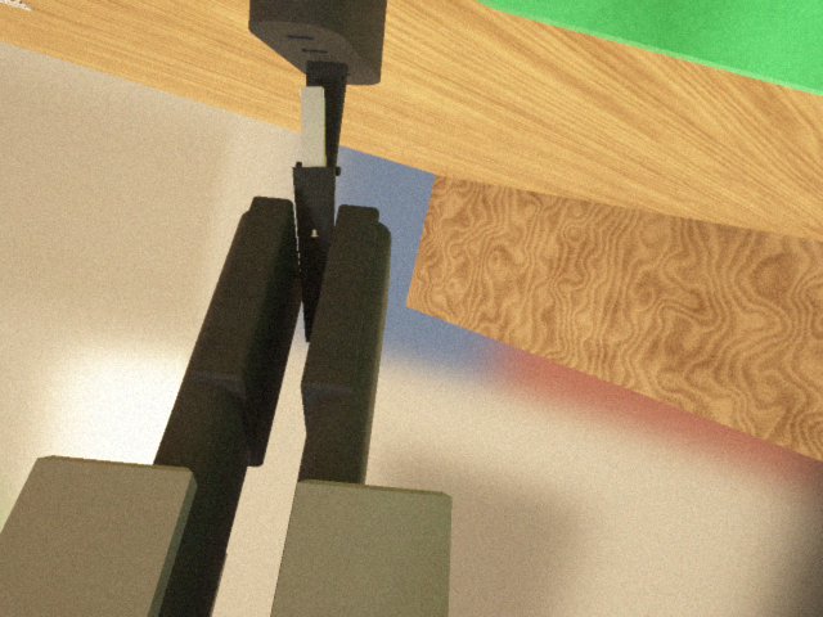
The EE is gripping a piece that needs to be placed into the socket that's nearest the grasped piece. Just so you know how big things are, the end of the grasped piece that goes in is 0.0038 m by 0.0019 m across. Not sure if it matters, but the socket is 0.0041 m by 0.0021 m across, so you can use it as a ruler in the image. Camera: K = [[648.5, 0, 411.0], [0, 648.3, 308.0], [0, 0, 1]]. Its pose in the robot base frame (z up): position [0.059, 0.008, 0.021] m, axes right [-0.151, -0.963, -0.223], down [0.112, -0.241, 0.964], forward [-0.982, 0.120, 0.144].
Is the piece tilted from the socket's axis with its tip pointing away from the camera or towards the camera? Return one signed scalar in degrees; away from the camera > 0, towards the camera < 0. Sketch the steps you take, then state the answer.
If it were straight, the piece would be seen about 80° from end-on
It's seen about 78° from end-on
Its back end leans 80 - 78 = 2° towards the camera, so its tip points away from the camera
So: +2
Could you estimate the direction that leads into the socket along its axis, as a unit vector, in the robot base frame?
[0.00, 0.13, -0.99]
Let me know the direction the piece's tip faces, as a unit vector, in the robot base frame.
[0.00, 0.23, -0.97]
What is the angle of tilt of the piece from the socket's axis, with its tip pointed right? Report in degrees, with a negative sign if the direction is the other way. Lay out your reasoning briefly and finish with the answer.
Tip at (312, 88)
30 mm back along its center line: (316, 265)
If it were straight, that would be at (299, 264)
The difference has a component of 16.9 px right
At about 5.79 px/mm, that's 16.9 / 5.79 = 2.9 mm
Its back end leans asin(2.9 / 30) = 6° that way, so its tip points left
So: -6
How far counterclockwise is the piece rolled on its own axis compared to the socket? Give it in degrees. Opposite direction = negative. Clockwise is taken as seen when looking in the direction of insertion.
-8
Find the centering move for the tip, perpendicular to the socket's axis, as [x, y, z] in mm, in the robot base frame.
[0.0, 0.0, 0.0]
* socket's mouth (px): (315, 51)
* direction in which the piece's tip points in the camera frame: [-0.01, -0.99, -0.11]
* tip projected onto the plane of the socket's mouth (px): (314, 51)
